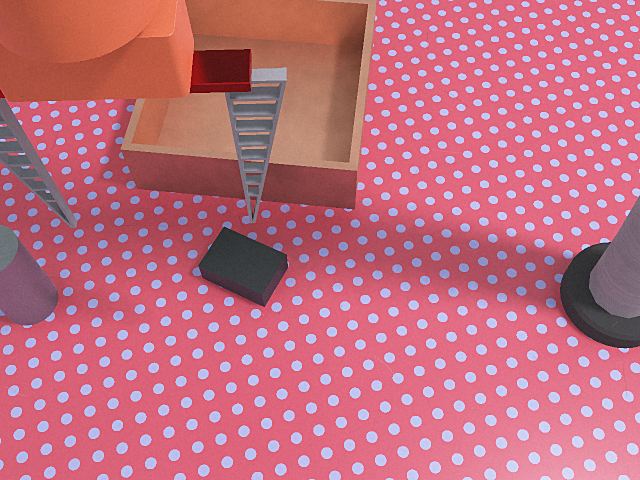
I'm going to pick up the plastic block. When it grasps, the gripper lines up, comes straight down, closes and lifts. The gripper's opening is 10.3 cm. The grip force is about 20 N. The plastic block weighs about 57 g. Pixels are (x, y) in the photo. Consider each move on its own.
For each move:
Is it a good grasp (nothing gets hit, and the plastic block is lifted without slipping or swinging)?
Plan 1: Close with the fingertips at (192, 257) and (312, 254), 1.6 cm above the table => No
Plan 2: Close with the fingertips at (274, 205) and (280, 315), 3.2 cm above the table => No
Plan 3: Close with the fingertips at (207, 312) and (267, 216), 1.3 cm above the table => Yes
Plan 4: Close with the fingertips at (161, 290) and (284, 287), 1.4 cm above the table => No
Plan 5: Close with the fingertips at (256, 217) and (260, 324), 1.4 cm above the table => Yes
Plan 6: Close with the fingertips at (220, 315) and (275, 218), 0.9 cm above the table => Yes
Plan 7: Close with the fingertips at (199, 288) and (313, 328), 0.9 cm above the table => No
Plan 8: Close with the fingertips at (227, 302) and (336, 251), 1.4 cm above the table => No
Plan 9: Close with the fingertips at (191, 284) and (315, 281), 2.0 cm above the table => No
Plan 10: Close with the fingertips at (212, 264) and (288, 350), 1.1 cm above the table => No
